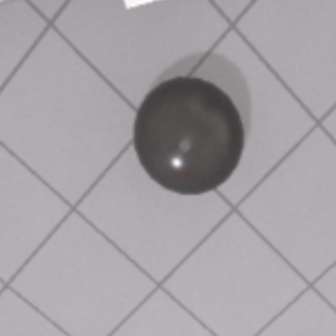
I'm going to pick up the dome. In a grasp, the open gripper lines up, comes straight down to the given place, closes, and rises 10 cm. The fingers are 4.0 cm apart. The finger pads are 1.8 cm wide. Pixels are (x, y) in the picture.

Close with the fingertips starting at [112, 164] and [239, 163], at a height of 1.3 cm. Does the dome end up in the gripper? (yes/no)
no
